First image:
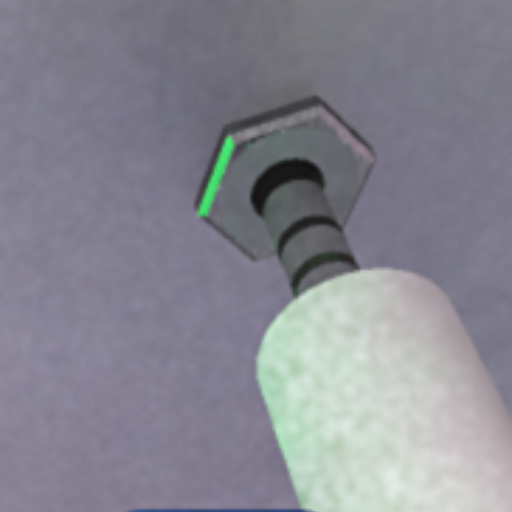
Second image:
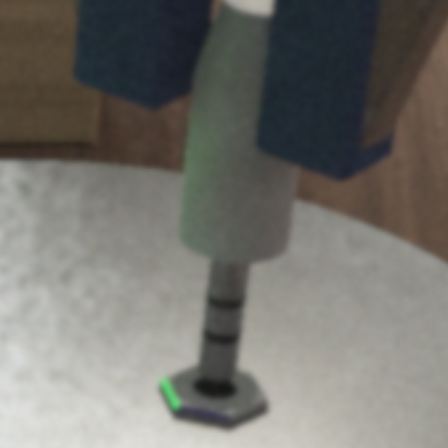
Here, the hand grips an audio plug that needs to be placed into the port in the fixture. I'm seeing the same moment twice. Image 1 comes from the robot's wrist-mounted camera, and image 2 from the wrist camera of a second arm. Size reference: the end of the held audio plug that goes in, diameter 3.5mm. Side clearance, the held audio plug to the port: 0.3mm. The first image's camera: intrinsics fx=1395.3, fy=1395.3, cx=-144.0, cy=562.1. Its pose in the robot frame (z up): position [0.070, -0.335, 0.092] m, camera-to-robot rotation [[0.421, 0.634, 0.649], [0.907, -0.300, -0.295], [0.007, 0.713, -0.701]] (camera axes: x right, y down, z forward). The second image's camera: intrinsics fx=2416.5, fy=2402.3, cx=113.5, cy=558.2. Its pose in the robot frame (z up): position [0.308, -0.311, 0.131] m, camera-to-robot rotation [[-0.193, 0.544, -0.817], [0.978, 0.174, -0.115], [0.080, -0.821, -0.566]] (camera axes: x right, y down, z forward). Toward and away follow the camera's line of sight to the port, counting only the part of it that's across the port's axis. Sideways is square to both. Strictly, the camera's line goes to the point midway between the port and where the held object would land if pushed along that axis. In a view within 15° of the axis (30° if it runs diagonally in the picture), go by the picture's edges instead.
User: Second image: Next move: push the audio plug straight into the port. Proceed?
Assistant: Yes. It's lined up and straight, so guide it straight in.
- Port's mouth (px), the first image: (287, 190)
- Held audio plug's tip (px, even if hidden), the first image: (292, 202)
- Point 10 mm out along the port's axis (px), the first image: (329, 290)
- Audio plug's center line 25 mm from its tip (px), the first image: (419, 501)
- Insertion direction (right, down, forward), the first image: [-0.01, -0.71, 0.70]
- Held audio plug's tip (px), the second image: (216, 375)
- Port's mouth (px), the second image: (215, 388)
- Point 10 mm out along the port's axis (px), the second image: (226, 290)
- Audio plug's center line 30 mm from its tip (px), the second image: (254, 65)
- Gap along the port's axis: 1.3 mm
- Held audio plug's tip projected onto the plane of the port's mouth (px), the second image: (215, 388)
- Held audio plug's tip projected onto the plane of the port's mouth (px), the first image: (287, 190)
